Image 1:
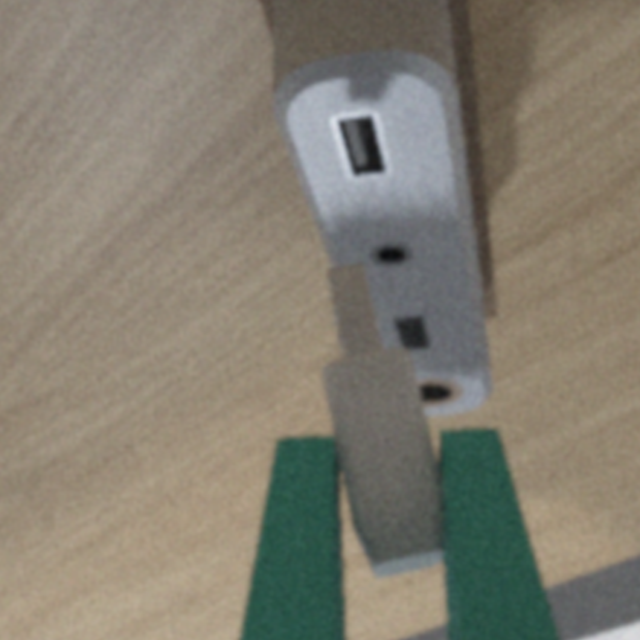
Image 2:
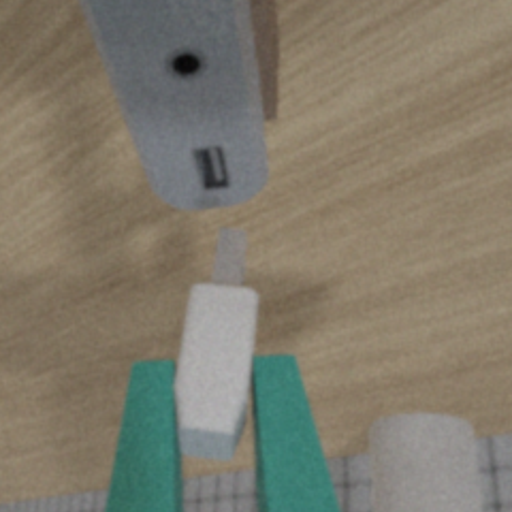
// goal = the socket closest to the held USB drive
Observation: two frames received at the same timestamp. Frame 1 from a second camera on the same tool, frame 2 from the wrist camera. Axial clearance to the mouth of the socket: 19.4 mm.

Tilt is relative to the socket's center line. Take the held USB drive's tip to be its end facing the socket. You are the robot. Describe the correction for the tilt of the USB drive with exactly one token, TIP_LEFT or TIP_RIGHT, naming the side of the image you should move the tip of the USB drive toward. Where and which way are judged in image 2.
TIP_LEFT
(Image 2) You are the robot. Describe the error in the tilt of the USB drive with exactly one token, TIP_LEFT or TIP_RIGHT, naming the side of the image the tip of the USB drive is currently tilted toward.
TIP_RIGHT
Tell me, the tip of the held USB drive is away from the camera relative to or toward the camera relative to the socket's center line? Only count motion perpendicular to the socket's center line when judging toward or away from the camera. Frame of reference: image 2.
Toward
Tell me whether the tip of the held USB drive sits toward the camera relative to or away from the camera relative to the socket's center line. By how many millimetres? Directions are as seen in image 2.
Toward, 3 mm
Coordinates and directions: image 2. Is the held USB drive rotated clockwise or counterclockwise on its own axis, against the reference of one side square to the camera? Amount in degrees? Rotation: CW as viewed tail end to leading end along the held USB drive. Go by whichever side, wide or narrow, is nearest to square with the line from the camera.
Counterclockwise, 4 degrees
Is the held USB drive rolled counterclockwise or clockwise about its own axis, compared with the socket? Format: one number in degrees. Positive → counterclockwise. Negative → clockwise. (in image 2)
-7
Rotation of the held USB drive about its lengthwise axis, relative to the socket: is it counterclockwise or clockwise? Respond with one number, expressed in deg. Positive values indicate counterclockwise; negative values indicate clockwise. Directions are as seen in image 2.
-7
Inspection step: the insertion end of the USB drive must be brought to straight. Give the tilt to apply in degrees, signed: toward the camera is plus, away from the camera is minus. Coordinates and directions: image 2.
6°
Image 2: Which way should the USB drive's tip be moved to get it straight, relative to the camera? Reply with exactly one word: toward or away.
toward
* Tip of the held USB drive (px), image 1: [346, 285]
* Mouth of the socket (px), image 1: [362, 146]
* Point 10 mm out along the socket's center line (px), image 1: [364, 209]
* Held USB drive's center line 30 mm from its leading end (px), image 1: [399, 522]
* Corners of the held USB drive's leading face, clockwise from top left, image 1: [325, 268], [362, 260], [365, 301], [331, 308]
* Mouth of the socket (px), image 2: [212, 169]
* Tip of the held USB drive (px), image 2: [232, 249]
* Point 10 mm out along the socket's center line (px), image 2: [214, 213]
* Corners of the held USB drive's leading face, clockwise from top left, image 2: [219, 226], [246, 229], [245, 271], [219, 268]
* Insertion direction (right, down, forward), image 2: [-0.03, -0.88, 0.48]
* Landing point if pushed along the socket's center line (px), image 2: [226, 158]
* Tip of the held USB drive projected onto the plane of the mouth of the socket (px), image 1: [342, 161]
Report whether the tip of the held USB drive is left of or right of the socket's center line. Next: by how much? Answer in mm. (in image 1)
Left, 3 mm
